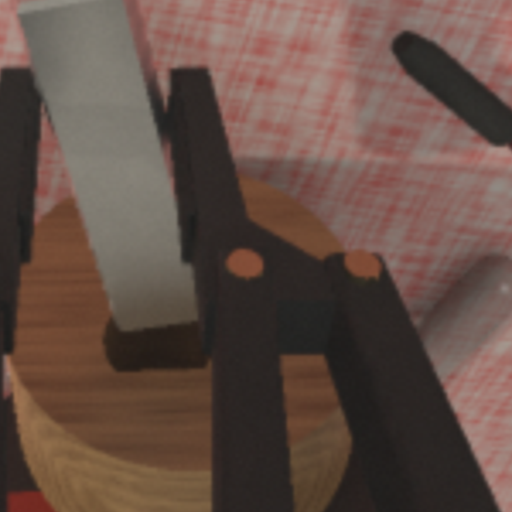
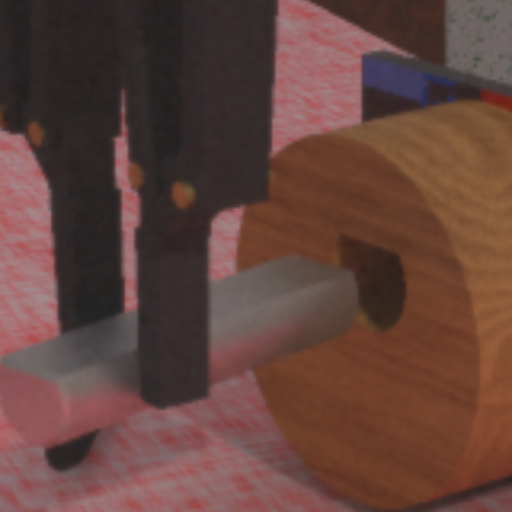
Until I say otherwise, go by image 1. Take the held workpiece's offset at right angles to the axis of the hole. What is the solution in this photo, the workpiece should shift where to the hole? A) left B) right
A
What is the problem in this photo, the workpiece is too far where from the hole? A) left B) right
B
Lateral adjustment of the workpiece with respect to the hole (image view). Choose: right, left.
Left
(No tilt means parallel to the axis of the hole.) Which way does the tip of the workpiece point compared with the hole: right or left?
Right
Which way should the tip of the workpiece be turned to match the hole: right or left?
Left
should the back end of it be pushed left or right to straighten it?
right
